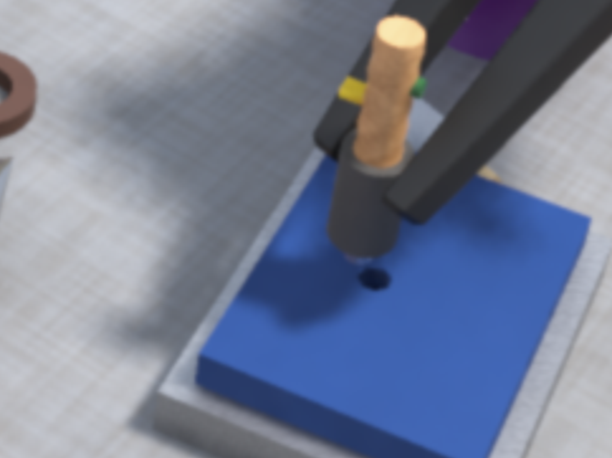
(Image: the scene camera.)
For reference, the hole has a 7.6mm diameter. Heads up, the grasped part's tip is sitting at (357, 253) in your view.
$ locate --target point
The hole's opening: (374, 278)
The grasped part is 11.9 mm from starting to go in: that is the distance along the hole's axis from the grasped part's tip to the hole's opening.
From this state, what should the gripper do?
Move the grasped part 5.0 mm to the right and 5.3 mm away from the viewer. Then slide it straight in.
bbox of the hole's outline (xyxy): [358, 266, 390, 289]
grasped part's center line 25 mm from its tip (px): (373, 175)
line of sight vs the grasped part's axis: 46.2°
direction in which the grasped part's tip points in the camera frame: [-0.12, 0.82, 0.55]
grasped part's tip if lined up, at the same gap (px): (381, 242)
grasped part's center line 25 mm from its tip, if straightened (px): (373, 175)
